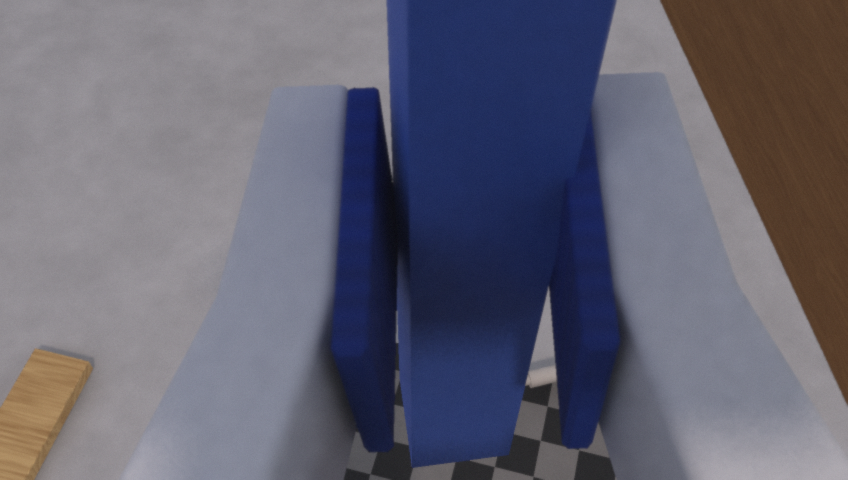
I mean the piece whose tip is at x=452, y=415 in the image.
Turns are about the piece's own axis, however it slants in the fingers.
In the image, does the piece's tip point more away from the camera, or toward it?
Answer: away

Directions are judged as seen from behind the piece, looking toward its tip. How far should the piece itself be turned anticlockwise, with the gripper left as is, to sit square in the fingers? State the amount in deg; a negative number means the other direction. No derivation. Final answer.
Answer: -8

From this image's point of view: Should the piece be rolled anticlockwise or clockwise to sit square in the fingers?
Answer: clockwise
